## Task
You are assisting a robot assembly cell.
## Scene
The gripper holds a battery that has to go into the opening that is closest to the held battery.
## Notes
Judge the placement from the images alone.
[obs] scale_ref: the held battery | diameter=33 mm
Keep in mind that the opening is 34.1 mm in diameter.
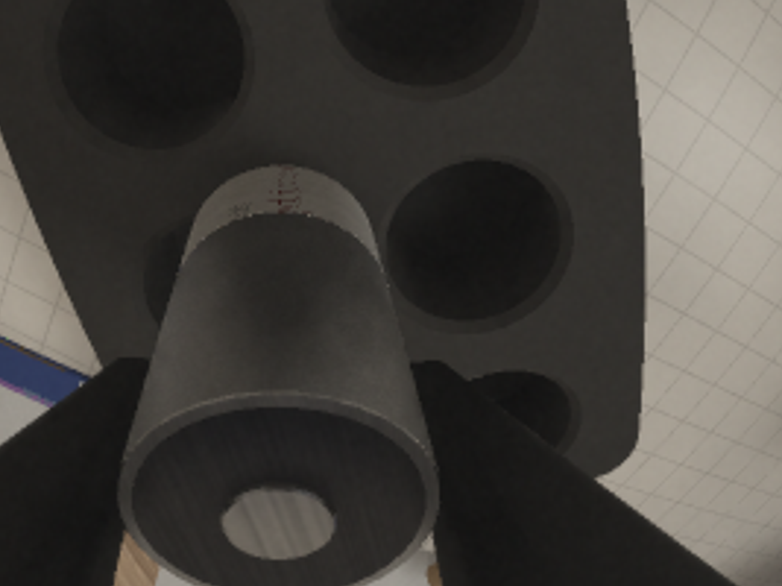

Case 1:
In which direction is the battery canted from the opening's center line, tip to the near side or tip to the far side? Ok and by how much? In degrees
3 degrees to the far side

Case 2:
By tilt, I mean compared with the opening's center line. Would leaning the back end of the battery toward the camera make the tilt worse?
Yes

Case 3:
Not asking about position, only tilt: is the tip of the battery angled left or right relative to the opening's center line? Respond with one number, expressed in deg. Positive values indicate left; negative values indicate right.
+4

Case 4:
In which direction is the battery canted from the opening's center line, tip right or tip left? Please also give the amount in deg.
4 degrees left

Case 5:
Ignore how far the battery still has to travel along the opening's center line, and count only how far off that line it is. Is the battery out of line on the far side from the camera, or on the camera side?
On the camera side, 15.0 mm.

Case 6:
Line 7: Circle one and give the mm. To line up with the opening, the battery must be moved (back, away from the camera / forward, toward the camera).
Back, away from the camera, 15.0 mm

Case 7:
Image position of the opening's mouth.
(225, 300)

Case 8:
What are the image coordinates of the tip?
(281, 252)

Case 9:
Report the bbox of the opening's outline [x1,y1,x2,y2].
[140, 222, 313, 369]

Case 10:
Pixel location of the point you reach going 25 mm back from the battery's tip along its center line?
(280, 328)

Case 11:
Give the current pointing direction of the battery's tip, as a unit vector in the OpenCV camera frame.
[0.00, -0.32, 0.95]

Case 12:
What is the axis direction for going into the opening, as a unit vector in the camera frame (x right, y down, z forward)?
[0.08, -0.36, 0.93]

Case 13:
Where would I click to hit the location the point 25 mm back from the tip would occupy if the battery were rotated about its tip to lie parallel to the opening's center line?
(267, 333)

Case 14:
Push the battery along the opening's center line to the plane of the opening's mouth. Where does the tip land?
(283, 244)
